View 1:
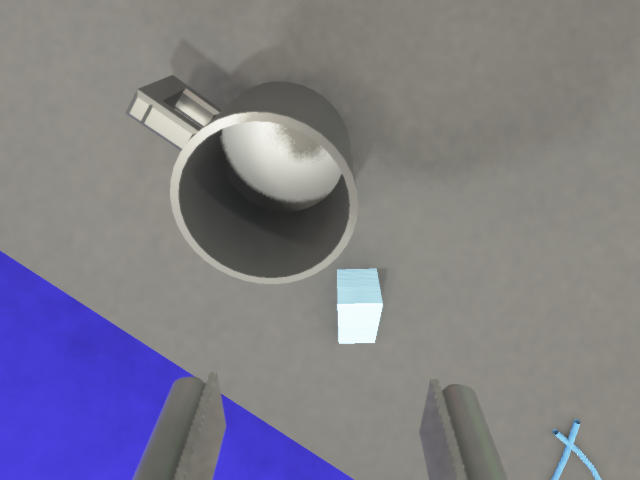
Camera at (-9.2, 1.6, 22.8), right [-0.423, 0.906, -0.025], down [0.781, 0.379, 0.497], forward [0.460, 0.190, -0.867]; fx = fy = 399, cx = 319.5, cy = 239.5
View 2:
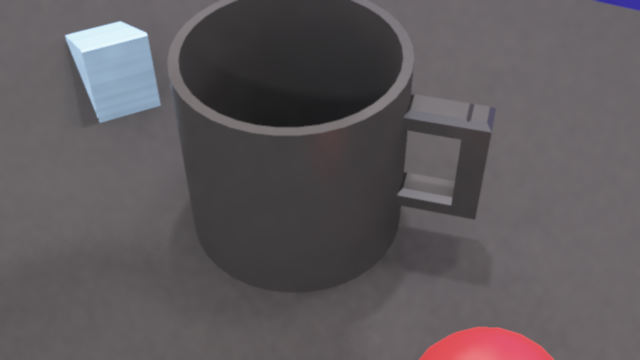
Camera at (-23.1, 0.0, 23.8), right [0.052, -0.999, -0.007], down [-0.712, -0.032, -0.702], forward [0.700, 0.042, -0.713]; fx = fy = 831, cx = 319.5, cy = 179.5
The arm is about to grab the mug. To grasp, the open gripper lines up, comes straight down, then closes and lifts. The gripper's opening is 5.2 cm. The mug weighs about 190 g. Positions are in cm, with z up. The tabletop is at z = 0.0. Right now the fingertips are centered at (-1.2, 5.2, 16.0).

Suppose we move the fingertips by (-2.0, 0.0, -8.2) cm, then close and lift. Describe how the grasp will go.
The fingers miss it, and close on air.

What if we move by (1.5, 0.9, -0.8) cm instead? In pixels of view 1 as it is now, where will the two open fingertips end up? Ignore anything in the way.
(241, 414) and (416, 419)

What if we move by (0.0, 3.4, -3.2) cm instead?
(339, 352) and (491, 356)

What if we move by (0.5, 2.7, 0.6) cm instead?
(307, 460) and (505, 466)
